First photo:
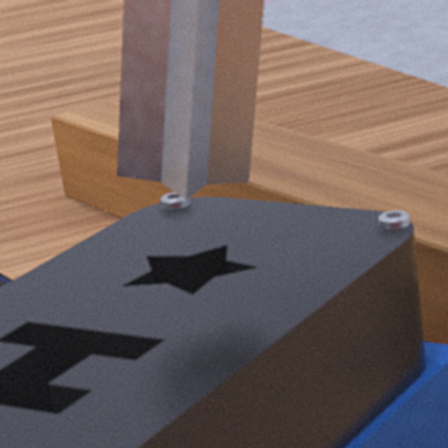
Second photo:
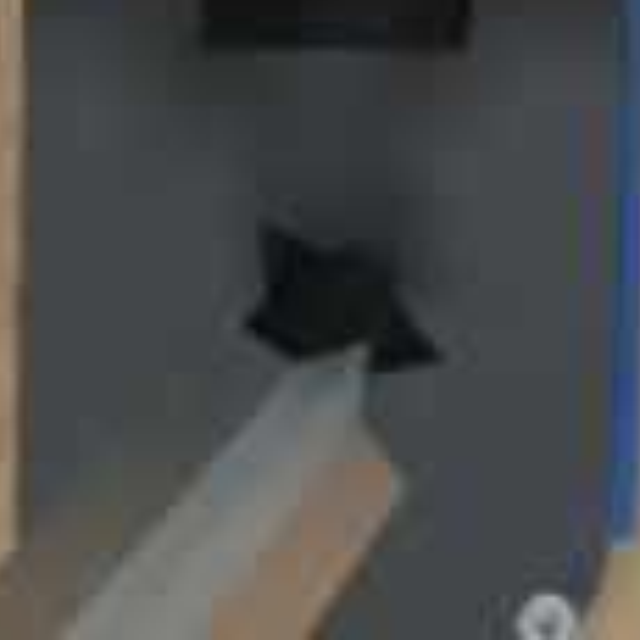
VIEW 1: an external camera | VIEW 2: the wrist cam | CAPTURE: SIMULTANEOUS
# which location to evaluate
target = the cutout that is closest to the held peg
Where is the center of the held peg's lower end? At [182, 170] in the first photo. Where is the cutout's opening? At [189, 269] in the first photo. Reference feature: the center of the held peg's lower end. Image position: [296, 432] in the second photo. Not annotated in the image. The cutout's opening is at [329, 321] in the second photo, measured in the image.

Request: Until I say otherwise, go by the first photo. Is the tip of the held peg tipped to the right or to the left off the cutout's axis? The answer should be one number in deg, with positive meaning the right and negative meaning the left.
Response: -10.9
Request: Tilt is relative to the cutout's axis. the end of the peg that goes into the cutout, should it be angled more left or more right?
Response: right
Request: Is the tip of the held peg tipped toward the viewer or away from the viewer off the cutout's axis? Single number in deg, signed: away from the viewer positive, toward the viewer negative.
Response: 8.2
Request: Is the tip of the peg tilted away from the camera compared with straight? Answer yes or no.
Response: yes
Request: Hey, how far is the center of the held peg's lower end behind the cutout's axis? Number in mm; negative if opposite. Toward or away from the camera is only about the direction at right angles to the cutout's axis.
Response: 1.6
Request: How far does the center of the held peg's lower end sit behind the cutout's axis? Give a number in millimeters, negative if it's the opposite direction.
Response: 1.6
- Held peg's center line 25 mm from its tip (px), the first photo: [191, 18]
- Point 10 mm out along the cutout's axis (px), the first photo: [180, 210]
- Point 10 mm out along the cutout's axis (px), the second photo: [310, 374]
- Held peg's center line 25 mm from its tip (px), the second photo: [157, 601]
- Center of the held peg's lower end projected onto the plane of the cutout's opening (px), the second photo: [328, 342]
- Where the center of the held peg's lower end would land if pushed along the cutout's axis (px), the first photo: [196, 264]
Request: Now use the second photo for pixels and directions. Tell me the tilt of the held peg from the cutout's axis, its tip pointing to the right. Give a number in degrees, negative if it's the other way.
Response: 12.9
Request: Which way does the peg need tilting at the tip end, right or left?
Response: Left
